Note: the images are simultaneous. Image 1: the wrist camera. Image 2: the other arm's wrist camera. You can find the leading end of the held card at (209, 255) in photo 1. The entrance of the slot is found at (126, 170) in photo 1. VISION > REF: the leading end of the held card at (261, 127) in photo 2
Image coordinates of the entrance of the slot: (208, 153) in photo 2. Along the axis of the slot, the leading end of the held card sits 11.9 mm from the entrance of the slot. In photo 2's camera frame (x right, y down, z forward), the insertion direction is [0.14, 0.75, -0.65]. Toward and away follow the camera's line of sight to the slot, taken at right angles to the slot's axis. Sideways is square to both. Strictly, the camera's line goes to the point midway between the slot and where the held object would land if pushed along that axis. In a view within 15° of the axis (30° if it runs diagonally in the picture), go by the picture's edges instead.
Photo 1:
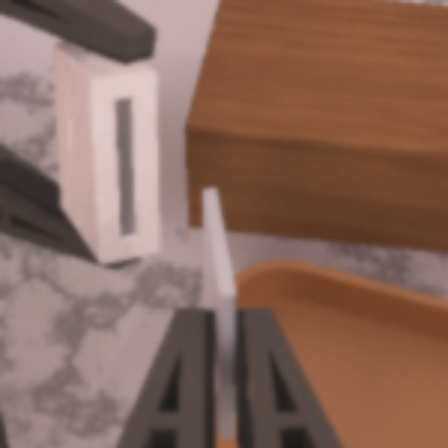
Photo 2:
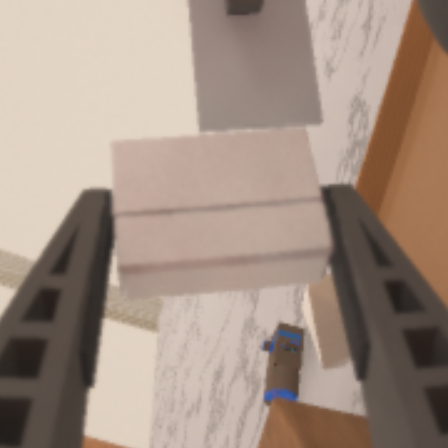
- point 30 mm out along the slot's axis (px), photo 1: (199, 250)
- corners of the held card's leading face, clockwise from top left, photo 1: (202, 188), (216, 188), (215, 316), (202, 317)
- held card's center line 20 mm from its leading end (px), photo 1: (219, 322)
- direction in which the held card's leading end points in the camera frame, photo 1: [-0.14, -0.42, 0.90]
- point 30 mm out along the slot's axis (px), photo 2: (190, 28)
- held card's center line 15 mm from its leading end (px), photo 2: (252, 55)
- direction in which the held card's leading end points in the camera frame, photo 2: [0.10, 0.93, -0.36]
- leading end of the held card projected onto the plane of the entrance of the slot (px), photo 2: (271, 179)
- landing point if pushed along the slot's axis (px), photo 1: (181, 224)
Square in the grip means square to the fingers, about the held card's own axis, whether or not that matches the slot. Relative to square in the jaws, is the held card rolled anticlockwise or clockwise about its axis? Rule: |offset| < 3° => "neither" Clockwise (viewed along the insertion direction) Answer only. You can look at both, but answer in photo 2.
neither
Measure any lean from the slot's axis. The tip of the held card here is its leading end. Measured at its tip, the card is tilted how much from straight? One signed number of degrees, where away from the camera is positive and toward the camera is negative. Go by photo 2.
+19°
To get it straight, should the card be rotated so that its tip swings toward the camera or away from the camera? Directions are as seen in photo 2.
Toward the camera
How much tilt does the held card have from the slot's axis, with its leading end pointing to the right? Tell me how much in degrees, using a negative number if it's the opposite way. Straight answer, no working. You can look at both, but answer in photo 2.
-4
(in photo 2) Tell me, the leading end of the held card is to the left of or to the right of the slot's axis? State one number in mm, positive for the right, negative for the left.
10.2
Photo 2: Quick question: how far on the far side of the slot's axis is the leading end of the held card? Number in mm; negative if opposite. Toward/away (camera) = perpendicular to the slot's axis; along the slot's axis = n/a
11.4
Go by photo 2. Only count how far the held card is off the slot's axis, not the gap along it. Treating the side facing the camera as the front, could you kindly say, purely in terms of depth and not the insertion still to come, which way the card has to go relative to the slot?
Toward the front
